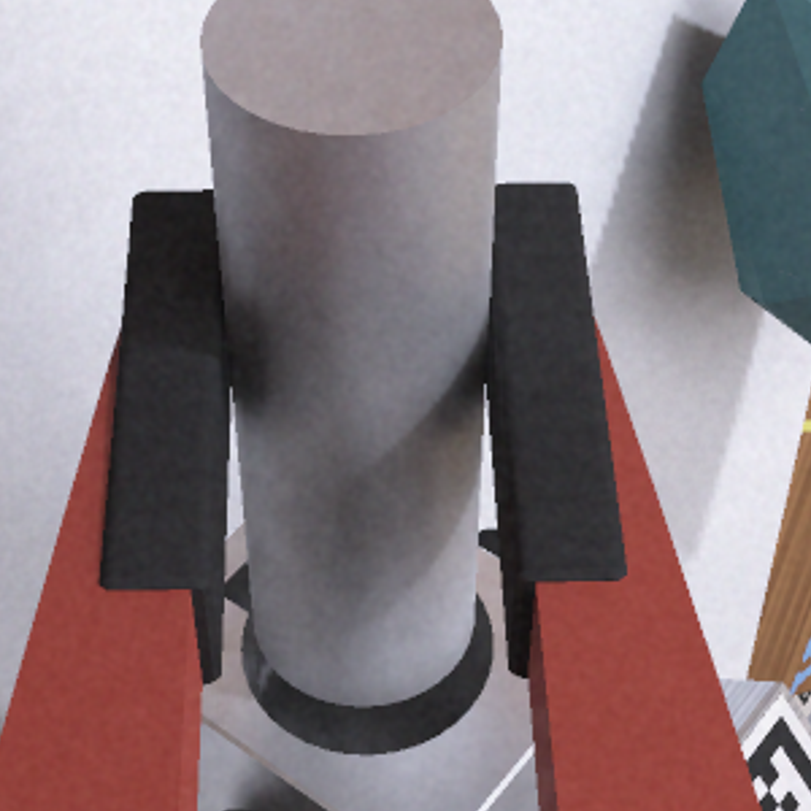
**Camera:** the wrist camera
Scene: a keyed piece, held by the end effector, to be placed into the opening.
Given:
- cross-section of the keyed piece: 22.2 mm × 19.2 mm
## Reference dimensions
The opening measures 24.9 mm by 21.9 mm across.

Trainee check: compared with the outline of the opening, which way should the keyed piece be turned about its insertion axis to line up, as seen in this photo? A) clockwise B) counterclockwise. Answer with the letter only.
B

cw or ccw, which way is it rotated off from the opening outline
cw

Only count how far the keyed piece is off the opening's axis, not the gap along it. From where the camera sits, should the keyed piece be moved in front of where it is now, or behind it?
in front

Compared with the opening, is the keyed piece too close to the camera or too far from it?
Too far
